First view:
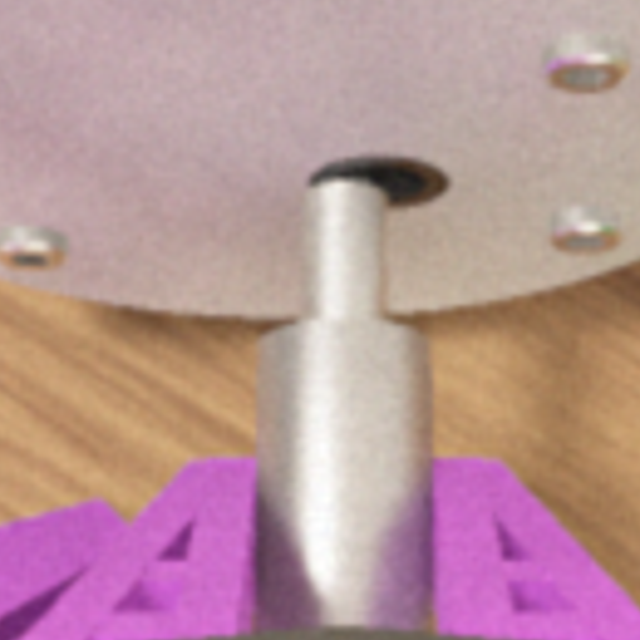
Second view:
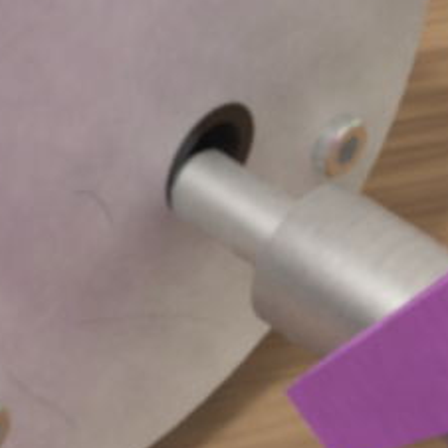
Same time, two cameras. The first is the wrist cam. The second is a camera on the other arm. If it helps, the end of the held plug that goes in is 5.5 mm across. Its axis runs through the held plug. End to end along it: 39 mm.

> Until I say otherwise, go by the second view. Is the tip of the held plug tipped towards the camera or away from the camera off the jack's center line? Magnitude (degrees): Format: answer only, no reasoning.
0 deg

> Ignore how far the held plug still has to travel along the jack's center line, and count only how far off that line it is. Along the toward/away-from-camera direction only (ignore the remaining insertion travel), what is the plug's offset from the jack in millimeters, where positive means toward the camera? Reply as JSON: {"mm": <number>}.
{"mm": 1.2}
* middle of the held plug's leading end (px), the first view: (344, 187)
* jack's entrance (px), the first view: (379, 183)
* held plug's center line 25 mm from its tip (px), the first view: (344, 565)
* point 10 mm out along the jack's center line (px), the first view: (380, 328)
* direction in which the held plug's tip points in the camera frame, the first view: [0.00, -0.91, 0.42]
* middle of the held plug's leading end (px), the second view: (190, 178)
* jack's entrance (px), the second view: (210, 159)
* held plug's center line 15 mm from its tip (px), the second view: (348, 281)
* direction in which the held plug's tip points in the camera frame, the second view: [-0.73, -0.50, 0.47]
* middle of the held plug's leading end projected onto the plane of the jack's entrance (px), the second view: (188, 178)
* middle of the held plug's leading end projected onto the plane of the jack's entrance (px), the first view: (344, 185)
